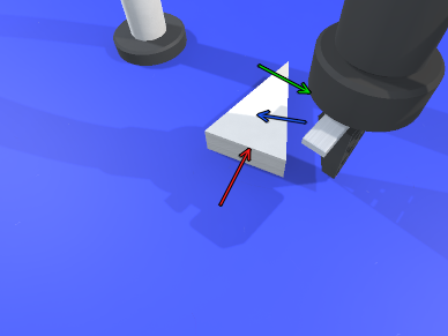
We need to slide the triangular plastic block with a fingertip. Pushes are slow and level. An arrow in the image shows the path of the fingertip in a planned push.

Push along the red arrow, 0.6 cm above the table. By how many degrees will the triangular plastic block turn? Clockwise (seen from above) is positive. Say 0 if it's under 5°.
0
